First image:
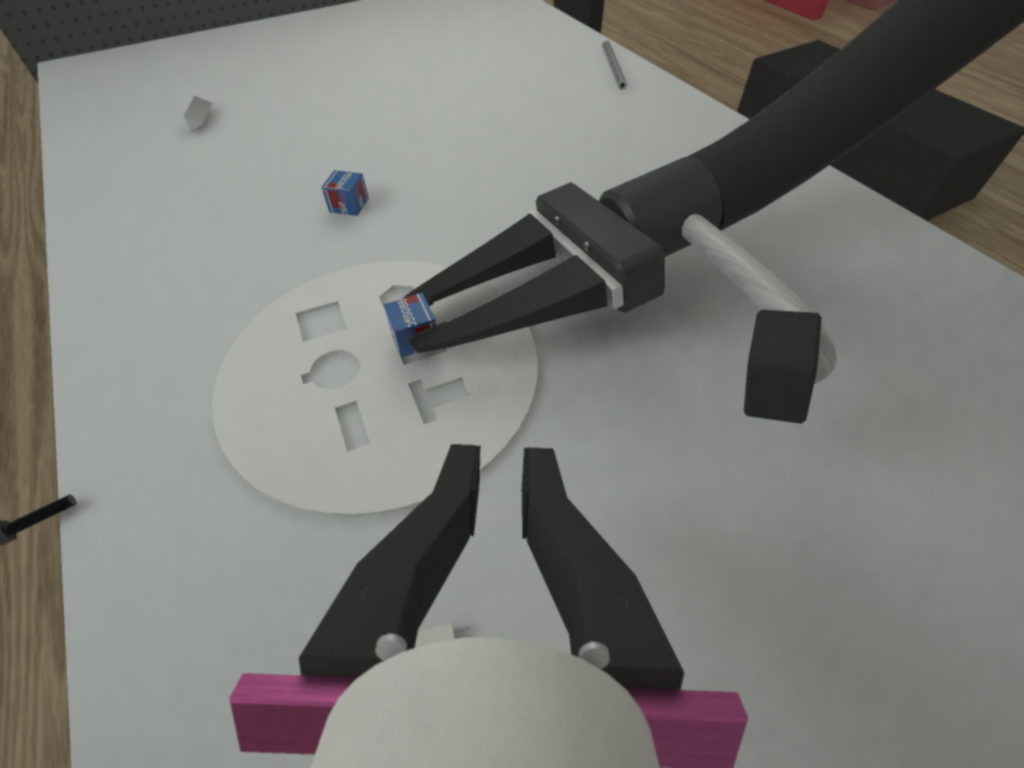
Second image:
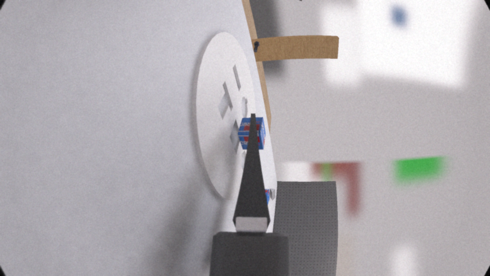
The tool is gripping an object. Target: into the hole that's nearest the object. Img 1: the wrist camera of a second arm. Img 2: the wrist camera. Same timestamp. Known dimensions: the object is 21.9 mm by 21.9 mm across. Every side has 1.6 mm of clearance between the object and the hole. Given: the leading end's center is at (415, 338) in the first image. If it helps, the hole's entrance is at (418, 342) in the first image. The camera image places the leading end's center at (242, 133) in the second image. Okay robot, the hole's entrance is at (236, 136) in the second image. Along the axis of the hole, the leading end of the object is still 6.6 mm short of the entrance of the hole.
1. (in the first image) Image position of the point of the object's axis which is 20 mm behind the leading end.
(409, 312)

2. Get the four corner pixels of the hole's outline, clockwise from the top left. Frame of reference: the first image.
(391, 334), (432, 321), (446, 351), (403, 365)

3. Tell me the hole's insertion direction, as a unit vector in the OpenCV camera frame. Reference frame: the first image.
[0.01, 0.61, 0.79]

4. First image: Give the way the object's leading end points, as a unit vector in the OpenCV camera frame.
[0.01, 0.61, 0.79]

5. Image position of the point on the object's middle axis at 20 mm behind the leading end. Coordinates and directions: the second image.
(262, 133)

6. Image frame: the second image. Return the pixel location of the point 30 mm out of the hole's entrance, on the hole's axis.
(266, 136)

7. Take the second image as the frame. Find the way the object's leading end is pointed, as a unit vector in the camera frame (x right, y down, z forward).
[-0.96, 0.01, 0.27]

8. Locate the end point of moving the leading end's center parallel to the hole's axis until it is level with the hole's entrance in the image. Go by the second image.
(235, 133)

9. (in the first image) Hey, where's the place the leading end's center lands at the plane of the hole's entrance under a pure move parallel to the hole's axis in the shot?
(416, 346)

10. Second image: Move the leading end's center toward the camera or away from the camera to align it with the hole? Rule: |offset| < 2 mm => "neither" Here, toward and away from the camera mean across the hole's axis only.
neither

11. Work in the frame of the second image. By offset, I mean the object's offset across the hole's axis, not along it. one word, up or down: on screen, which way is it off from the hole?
up

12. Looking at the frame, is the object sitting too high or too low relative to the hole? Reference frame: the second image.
Too high

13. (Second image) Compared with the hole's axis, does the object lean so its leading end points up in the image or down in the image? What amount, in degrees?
0 deg

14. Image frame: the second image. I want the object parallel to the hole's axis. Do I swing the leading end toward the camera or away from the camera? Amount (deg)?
0 deg

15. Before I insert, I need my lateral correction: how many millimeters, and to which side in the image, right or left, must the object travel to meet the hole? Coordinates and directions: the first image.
1.4 mm, right

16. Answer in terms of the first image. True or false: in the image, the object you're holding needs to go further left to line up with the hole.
False
